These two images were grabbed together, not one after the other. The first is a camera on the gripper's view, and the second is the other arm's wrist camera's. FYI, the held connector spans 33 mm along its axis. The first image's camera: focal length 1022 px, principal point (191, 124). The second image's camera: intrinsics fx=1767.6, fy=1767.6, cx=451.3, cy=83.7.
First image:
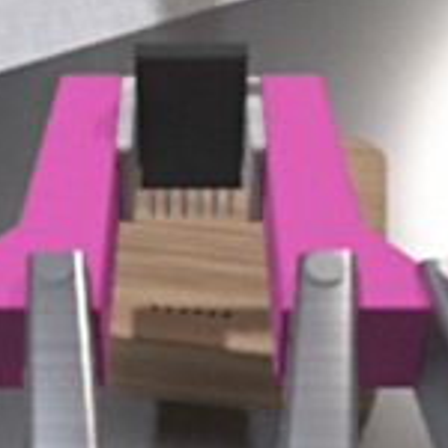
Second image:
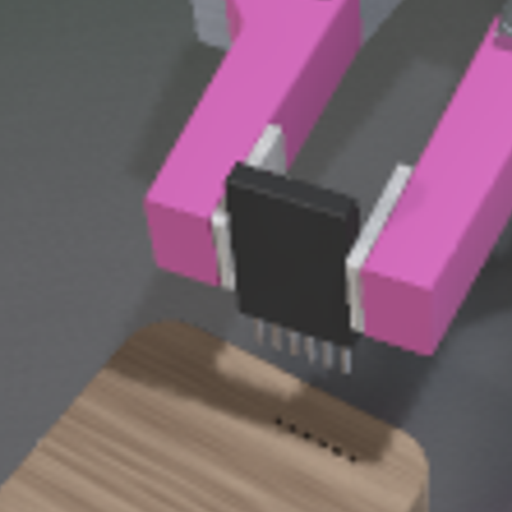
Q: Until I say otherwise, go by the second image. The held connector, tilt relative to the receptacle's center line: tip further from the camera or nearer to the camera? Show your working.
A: Tip at (303, 355)
30 mm back along its center line: (292, 207)
If it were straight, that would be at (287, 215)
The difference has a component of 7.4 px further from the camera
At about 6.39 px/mm, that's 7.4 / 6.39 = 1.2 mm
Its rear end leans asin(1.2 / 30) = 2° that way, so its tip points nearer to the camera
Final answer: nearer

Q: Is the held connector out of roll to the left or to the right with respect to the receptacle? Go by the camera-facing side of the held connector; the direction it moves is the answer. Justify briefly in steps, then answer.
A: Across its tip, its midline runs from (258, 340) to (349, 370)
Matched to the receptacle, that would run from (261, 334) to (345, 376)
So it's rolled about 9° to the right
Final answer: right
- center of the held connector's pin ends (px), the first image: (191, 214)
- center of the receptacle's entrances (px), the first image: (190, 310)
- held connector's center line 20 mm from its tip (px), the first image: (191, 120)
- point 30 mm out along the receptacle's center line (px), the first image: (190, 181)
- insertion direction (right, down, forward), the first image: [0.00, 0.80, 0.60]
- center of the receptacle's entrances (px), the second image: (315, 439)
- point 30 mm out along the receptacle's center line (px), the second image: (302, 317)
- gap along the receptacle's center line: 22.2 mm
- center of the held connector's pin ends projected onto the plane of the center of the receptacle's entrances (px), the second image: (313, 443)
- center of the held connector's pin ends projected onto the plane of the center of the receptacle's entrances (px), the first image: (191, 307)
